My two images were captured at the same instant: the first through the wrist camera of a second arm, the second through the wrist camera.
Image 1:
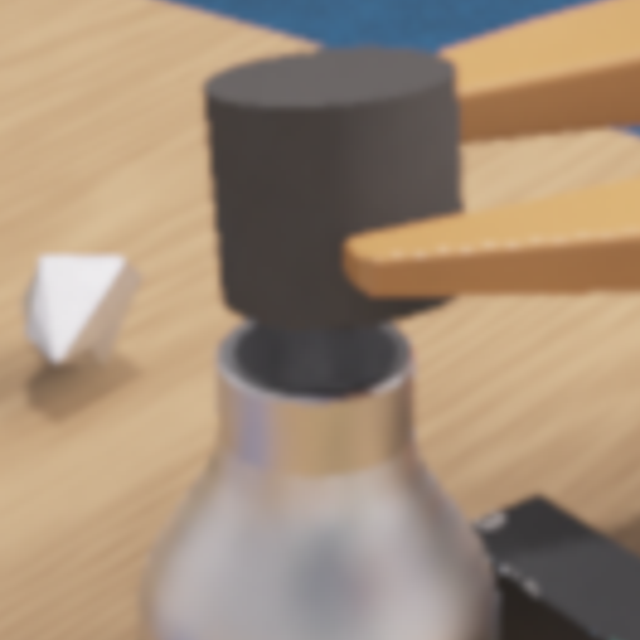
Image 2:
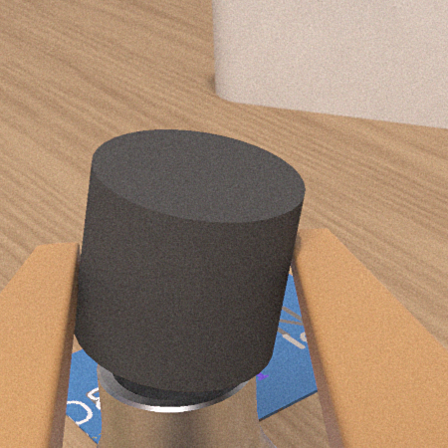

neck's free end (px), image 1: [315, 350]
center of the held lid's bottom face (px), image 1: [344, 290]
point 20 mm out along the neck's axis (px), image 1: [315, 211]
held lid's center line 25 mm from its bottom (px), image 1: [331, 101]
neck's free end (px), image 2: [176, 360]
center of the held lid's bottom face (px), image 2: [174, 332]
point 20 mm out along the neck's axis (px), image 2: [169, 254]
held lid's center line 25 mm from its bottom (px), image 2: [196, 192]
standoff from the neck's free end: 8 mm
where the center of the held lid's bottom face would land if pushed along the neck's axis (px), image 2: [176, 374]
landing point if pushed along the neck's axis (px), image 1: [344, 345]
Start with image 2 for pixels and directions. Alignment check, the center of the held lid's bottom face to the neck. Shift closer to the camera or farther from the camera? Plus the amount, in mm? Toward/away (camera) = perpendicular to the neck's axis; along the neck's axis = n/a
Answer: farther, 4 mm
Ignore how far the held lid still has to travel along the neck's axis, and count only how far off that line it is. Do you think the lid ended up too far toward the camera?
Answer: Yes
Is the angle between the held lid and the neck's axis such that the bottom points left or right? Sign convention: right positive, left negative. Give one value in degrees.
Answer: -11
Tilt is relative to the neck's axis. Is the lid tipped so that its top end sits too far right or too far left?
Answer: right
